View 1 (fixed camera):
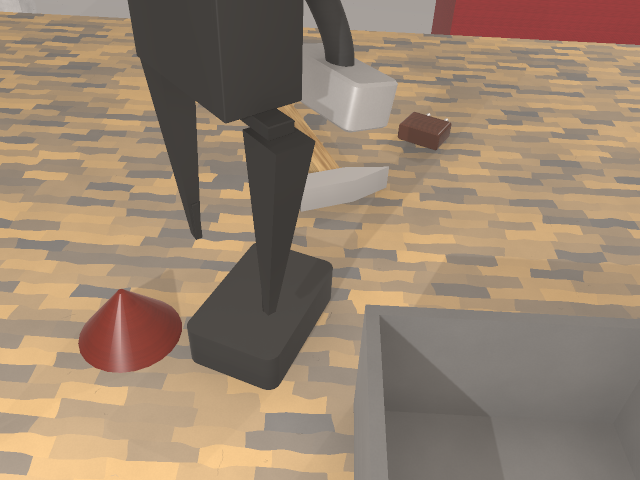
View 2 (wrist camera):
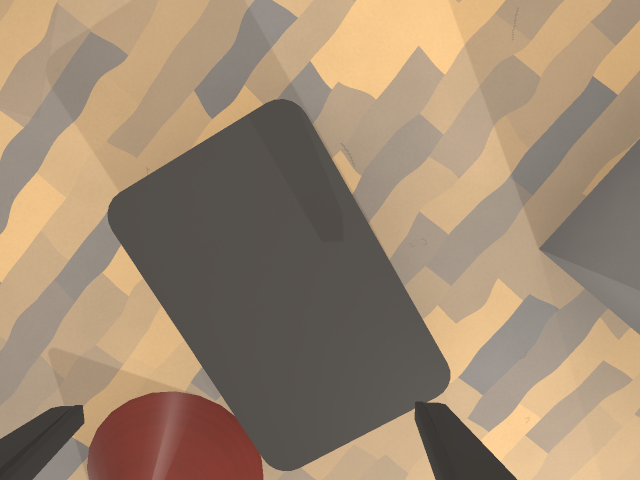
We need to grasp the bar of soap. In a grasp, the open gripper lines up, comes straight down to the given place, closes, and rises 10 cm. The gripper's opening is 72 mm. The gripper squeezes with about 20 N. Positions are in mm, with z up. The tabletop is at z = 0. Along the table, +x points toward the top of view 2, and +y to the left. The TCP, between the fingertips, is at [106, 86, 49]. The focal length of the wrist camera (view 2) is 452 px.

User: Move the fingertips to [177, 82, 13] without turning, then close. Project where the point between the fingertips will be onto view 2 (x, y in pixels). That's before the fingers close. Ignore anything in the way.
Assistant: [275, 94]

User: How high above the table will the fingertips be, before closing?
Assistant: 13 mm

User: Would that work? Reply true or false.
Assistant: false

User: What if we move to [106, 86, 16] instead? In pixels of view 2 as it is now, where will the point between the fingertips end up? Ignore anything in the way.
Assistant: [267, 348]

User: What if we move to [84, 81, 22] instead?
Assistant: [281, 428]

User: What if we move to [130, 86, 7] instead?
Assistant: [269, 259]

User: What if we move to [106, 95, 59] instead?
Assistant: [192, 437]

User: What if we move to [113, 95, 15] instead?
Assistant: [233, 323]

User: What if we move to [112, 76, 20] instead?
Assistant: [299, 331]

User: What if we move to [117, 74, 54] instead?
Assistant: [298, 373]
